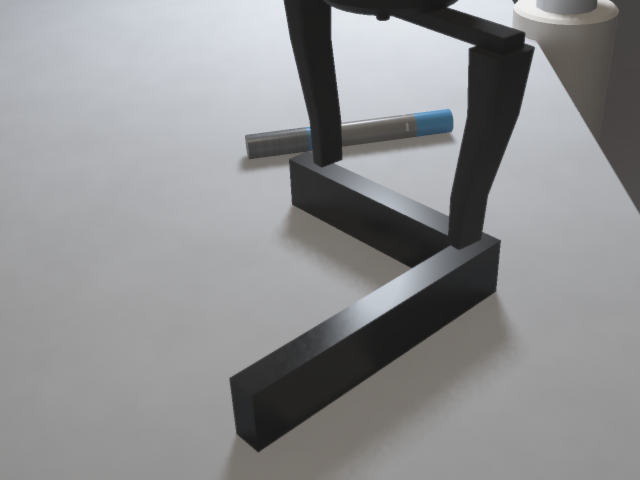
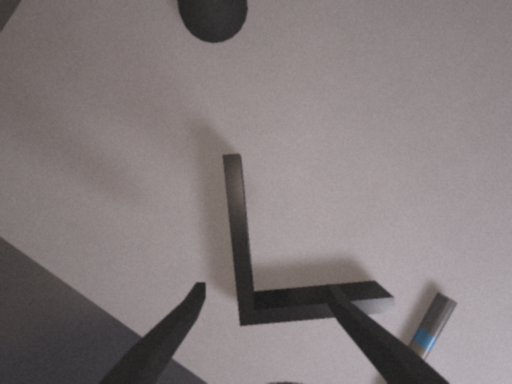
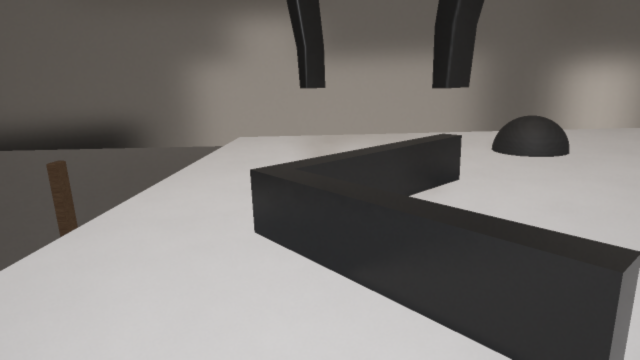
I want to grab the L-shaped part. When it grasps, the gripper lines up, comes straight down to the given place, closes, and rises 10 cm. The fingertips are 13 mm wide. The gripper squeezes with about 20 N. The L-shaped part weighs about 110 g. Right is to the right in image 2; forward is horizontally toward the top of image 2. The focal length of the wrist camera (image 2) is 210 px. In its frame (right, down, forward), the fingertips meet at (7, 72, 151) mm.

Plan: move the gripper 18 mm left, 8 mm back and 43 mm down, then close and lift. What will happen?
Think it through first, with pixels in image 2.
Open fingertips: (197, 273) and (290, 274)
Their height above the table: 21 mm
Way in: clear.
The fingers overlap it by 9 mm from their tips.
Width at the pads: 14 mm
Once gripped, the pads press on it head-on.
Weight: about 110 g
Center of mass: (276, 266), 31 mm horizontally from the middle of where it's gripped
The pads can hold that.
Answer: It's held firmly, and lifts cleanly.

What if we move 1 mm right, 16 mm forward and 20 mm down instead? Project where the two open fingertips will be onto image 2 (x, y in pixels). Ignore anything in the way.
(212, 257) and (319, 259)

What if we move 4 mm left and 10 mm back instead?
(200, 303) and (320, 305)

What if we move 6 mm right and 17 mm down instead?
(218, 279) and (326, 281)

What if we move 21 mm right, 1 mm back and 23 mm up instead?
(231, 314) and (372, 316)

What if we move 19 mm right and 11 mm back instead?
(232, 305) and (351, 307)

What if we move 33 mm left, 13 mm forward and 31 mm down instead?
(175, 256) and (275, 258)

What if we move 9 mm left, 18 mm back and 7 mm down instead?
(195, 309) and (309, 310)
